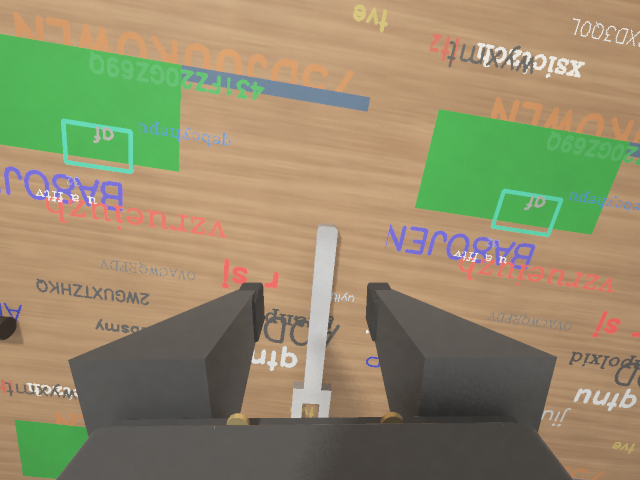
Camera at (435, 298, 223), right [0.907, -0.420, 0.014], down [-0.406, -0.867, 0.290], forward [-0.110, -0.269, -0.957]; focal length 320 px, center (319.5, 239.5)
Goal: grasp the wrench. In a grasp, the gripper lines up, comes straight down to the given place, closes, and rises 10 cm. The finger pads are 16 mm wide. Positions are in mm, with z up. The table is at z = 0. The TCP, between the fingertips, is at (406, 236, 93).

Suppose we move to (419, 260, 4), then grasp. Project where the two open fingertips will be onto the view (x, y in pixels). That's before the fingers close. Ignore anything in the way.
(284, 204) and (350, 204)

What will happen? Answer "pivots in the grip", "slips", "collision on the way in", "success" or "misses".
misses

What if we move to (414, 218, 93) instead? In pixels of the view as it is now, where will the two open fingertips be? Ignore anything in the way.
(297, 325) and (397, 325)

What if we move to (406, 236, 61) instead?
(273, 273) and (357, 273)
